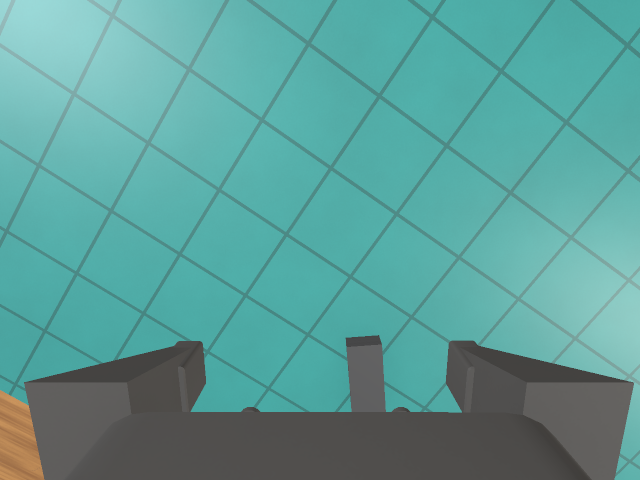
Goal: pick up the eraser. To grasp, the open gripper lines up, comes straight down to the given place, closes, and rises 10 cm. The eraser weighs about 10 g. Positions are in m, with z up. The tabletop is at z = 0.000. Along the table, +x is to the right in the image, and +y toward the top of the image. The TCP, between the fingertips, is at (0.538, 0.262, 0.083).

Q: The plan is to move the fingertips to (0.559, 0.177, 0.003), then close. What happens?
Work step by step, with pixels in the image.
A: Open fingertips: (287, 413) and (426, 413)
Their height above the table: 0.003 m
Way in: clear.
The fingers overlap it by 0.008 m from their tips.
Width at the pads: 0.021 m
Once gripped, the pads press on it head-on.
Weight: about 10 g
Center of mass: (365, 379), 0.024 m horizontally from the middle of where it's gripped
The pads can hold that.
Answer: It's held firmly, and lifts cleanly.
